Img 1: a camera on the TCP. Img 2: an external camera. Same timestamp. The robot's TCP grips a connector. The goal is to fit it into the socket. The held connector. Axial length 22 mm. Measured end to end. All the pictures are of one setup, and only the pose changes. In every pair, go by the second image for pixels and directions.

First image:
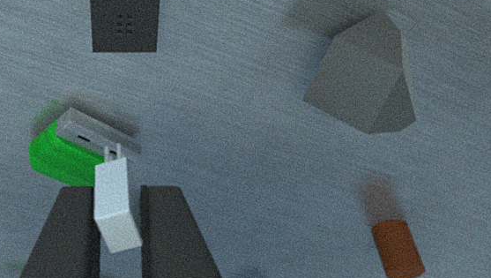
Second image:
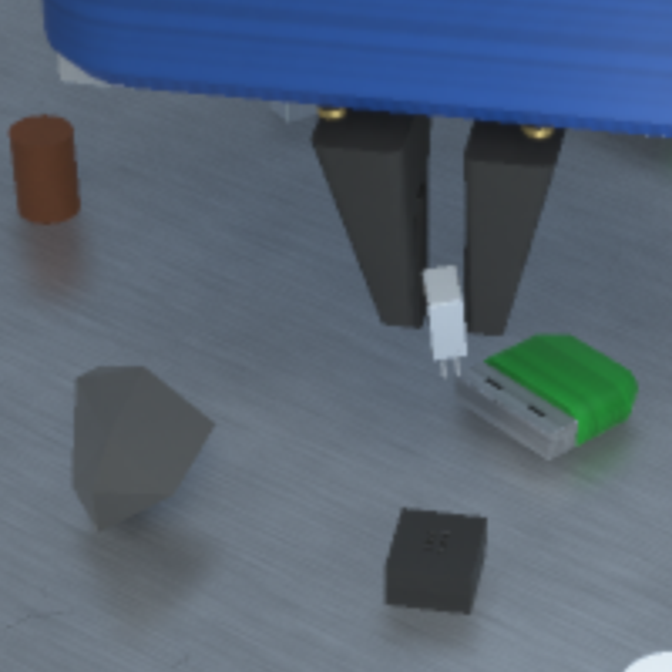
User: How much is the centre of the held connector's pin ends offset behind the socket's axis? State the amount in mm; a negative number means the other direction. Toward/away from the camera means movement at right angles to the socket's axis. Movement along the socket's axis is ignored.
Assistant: -1

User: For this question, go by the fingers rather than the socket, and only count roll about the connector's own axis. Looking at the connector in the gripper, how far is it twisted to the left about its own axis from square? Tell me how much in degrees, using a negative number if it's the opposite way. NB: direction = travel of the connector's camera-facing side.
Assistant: -18

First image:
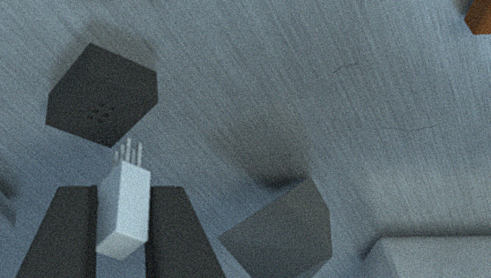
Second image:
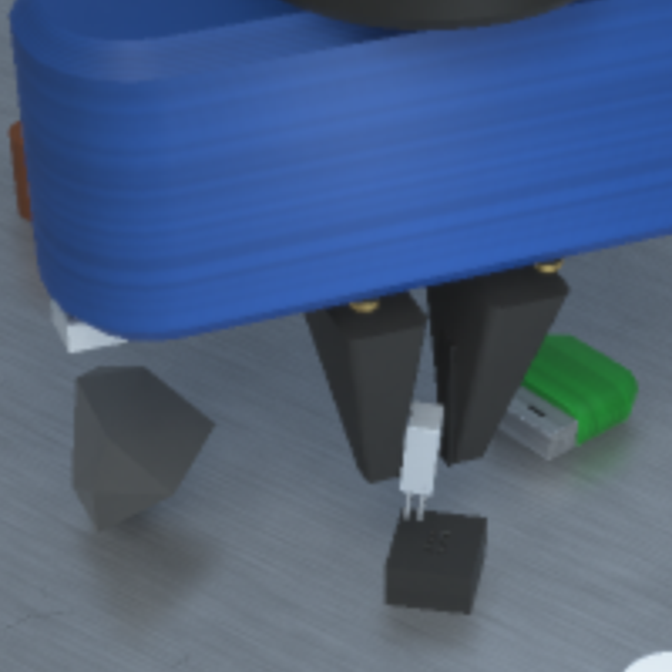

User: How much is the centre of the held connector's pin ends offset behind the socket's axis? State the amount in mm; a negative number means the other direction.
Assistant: -5

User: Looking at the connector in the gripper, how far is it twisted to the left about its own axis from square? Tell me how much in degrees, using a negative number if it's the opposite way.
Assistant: 29

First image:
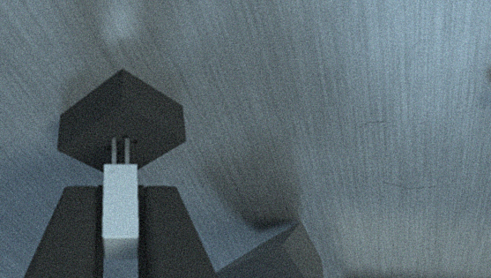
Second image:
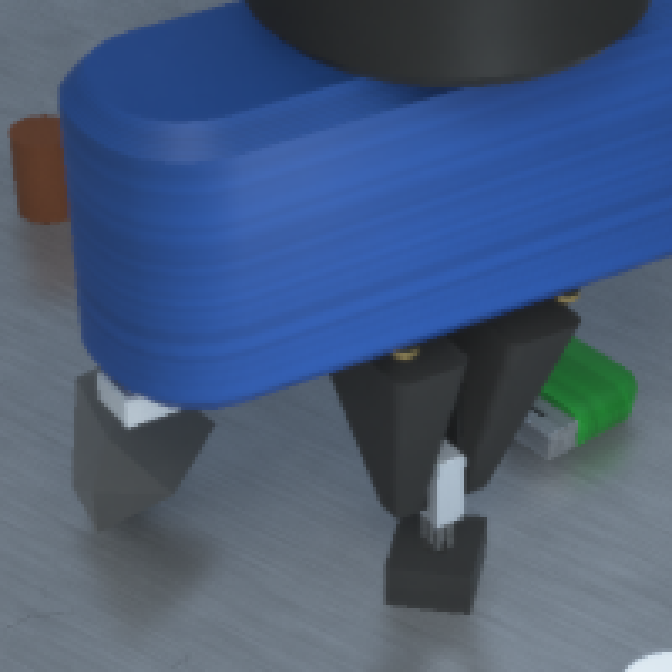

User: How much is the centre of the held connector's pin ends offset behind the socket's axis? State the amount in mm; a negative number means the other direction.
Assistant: 0

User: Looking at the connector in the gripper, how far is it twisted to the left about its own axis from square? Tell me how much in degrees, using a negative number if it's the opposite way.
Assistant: 0

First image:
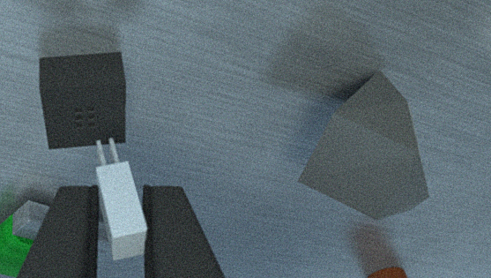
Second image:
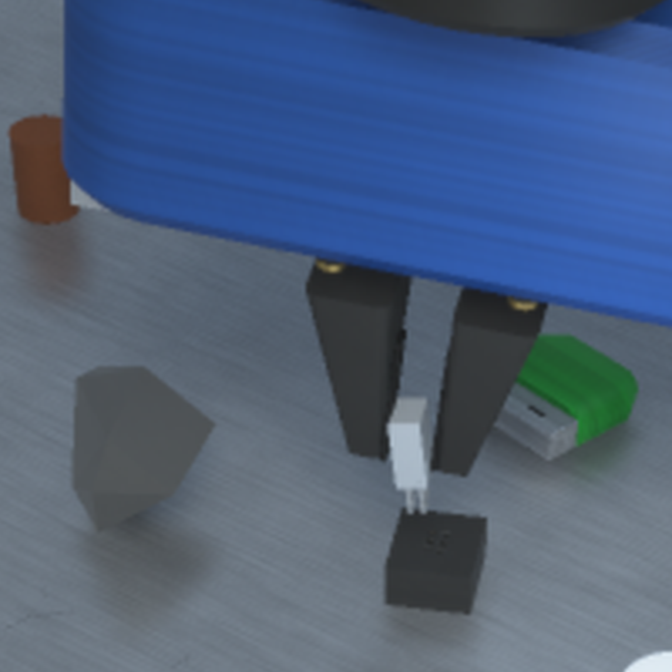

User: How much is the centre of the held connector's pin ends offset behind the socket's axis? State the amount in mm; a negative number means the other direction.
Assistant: 0

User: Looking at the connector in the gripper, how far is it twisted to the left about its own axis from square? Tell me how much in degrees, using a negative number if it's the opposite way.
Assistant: 0

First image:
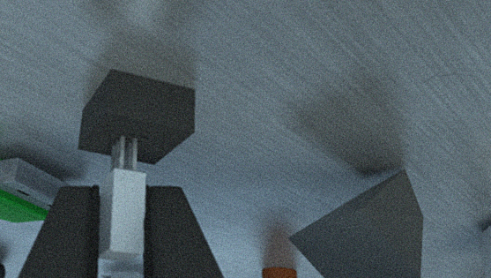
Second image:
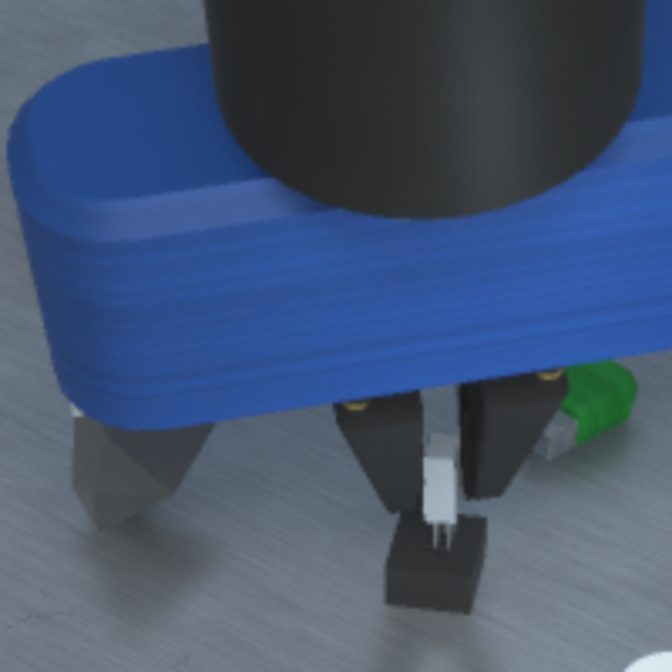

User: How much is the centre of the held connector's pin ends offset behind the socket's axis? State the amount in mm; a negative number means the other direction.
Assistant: 1

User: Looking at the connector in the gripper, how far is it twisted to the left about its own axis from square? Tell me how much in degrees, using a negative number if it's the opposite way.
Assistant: 18
